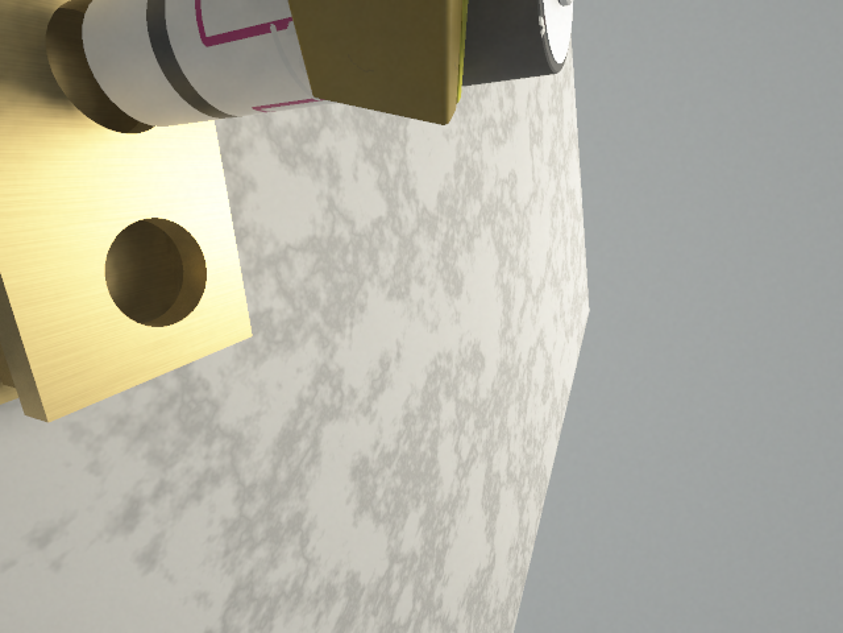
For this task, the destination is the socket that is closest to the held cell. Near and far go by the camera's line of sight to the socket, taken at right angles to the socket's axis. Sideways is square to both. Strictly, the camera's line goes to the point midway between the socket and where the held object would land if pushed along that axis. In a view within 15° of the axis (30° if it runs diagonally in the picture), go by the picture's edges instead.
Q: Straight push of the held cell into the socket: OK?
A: Yes. It's lined up and straight, so slide it straight in.
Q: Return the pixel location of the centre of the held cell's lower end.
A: [145, 61]
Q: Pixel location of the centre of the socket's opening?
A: [115, 69]
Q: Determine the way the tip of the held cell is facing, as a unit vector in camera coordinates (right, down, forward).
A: [-0.90, -0.08, 0.43]
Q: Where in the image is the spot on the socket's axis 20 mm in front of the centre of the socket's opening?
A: [189, 49]
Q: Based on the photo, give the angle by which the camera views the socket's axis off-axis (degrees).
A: 35
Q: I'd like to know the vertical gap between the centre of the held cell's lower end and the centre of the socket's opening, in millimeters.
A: 9
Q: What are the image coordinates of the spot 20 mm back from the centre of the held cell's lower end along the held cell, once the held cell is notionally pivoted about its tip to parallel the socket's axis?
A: [226, 40]
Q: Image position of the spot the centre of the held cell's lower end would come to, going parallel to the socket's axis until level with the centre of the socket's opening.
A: [115, 69]
